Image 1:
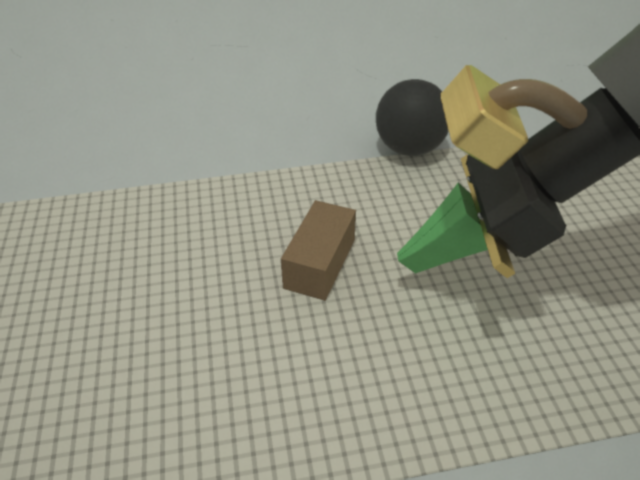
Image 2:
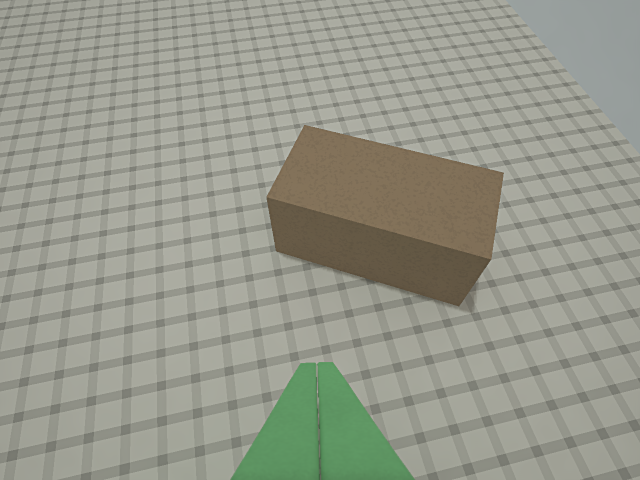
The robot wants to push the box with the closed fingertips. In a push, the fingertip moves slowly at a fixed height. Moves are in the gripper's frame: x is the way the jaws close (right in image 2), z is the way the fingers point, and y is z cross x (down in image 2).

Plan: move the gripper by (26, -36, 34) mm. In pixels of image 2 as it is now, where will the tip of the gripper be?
(398, 218)

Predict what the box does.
It slides, and turns counterclockwise by about 20° (seen from above).
